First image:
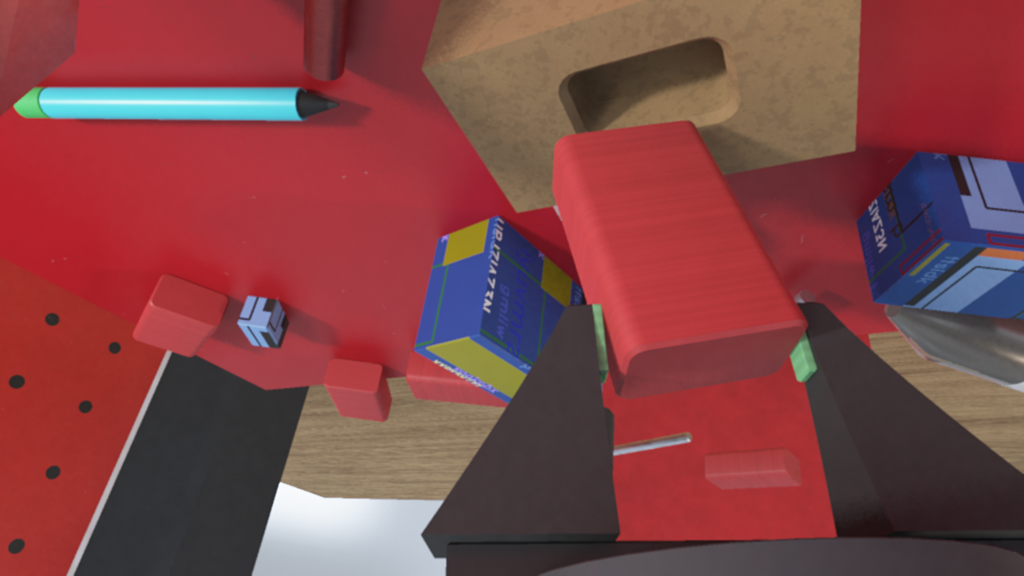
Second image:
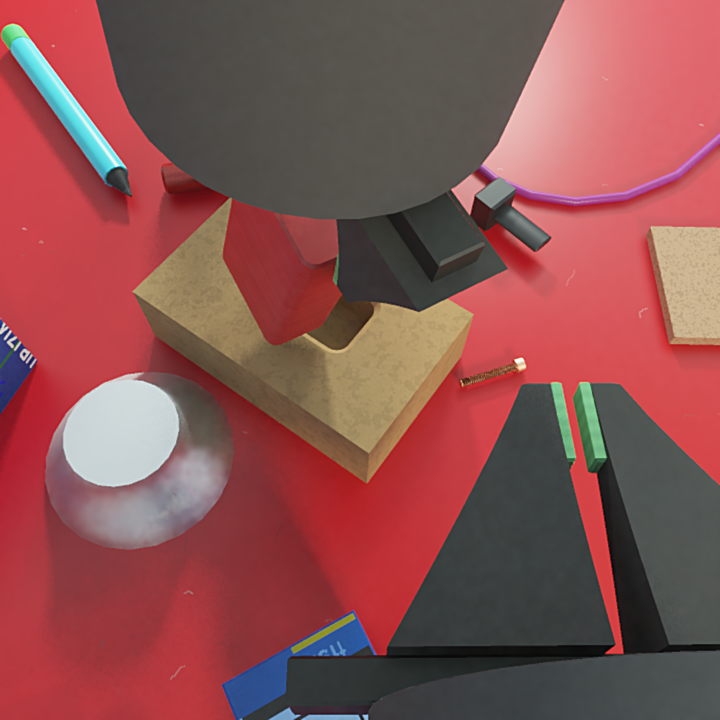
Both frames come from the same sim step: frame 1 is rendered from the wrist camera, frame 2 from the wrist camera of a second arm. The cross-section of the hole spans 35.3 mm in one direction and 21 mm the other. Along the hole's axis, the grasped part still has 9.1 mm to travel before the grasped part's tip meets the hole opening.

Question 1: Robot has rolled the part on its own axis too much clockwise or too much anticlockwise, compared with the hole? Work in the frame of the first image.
clockwise
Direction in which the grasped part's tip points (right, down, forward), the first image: [-0.17, -0.78, 0.60]
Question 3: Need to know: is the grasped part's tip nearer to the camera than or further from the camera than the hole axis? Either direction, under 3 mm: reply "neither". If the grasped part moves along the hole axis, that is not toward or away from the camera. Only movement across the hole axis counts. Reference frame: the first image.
Further
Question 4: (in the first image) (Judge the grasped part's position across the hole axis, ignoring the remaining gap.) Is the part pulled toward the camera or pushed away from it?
pushed
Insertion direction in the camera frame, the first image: [0.12, -0.86, 0.51]
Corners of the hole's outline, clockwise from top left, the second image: [290, 249], [380, 304], [339, 352], [248, 293]
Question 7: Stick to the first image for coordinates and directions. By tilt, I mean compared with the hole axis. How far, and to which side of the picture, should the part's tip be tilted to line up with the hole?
17° to the right
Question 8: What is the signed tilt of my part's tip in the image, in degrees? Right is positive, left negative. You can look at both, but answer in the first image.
-17°
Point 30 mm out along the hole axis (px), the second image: [309, 239]
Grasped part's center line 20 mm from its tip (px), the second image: [283, 260]
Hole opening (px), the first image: [648, 98]
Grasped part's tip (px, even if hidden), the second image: [273, 287]
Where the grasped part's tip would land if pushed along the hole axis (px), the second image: [276, 303]
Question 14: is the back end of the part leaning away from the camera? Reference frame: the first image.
no
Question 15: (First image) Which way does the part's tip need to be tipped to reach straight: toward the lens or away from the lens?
Toward the lens, by 4°.
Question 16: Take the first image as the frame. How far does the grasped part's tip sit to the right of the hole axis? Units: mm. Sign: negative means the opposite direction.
-6.0
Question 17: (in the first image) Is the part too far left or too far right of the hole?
left
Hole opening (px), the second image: [314, 298]
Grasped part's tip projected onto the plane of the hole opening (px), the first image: [622, 131]
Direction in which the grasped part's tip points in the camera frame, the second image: [-0.26, 0.26, 0.93]
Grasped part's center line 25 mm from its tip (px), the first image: [653, 233]
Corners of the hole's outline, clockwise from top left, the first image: [561, 82], [720, 40], [733, 113], [589, 145]
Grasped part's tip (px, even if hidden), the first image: [621, 158]
